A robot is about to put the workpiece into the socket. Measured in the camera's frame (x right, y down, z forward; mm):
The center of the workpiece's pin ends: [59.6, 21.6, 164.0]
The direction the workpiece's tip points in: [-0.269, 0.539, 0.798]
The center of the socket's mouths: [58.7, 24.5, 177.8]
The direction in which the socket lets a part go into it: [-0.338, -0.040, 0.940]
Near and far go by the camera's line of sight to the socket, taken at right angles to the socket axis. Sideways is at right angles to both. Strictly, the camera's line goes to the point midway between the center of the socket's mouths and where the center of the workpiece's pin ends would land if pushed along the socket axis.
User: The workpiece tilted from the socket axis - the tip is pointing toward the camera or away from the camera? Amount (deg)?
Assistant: away, 11°
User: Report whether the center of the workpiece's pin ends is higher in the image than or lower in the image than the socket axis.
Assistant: higher
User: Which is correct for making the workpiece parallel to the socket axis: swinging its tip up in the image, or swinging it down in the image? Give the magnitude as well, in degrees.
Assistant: up, 33°
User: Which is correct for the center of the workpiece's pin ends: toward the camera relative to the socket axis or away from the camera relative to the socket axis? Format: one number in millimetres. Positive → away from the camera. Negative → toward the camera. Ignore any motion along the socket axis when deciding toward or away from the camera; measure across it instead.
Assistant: -4.5
